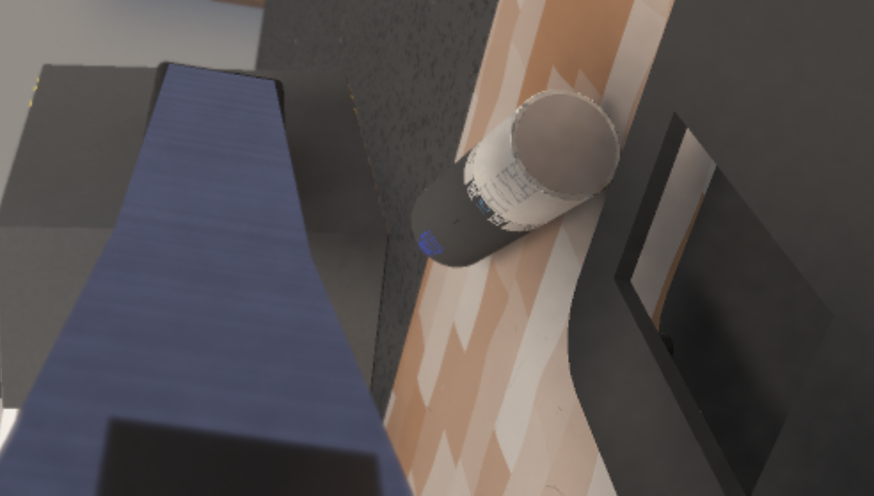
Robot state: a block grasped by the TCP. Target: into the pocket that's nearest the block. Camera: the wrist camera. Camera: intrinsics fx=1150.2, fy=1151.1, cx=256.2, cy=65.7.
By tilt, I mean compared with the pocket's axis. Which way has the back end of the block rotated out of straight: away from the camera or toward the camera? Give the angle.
Away from the camera, 2°
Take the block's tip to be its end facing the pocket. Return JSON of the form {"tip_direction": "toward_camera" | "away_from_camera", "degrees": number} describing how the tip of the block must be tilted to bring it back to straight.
{"tip_direction": "away_from_camera", "degrees": 2}
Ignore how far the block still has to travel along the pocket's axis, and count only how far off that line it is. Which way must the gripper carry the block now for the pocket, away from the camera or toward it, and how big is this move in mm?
Toward the camera, 20 mm.
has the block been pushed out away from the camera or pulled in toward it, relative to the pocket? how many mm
pushed out away from the camera, 20 mm
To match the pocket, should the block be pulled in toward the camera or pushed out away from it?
Pulled in
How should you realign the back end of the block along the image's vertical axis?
Tilt it up
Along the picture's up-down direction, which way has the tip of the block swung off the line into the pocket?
Upward
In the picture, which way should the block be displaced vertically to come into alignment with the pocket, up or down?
Down
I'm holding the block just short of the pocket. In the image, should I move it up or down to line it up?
down
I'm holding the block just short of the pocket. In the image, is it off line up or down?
up
